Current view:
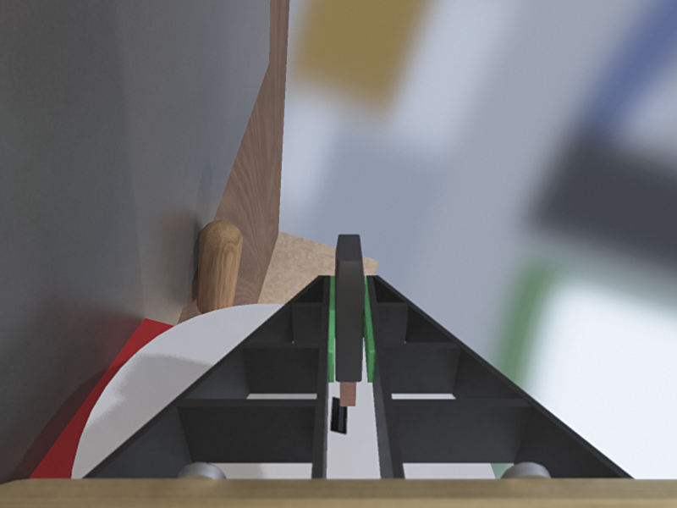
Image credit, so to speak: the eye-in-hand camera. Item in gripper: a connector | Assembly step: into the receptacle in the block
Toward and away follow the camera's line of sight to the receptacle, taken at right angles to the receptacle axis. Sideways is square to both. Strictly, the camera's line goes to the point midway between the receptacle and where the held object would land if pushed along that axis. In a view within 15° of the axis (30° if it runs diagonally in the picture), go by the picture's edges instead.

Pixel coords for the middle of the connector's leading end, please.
(347, 390)
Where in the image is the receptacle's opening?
(339, 414)
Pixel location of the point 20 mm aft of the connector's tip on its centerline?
(348, 337)
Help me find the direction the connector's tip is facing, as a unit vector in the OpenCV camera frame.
[0.00, 0.88, 0.48]
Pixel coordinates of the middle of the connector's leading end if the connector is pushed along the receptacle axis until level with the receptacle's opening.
(336, 413)
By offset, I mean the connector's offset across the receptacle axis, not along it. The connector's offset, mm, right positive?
-1.0 mm
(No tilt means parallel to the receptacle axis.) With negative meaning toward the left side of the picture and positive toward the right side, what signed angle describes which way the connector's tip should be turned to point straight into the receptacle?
-17°
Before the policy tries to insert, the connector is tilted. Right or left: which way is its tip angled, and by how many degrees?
Right, 17 degrees
